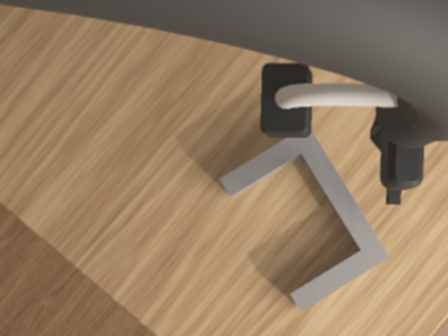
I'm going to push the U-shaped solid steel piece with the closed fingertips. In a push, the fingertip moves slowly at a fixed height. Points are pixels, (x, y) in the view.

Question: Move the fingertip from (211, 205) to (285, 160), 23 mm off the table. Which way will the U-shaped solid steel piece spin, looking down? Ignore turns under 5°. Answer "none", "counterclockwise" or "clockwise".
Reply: clockwise
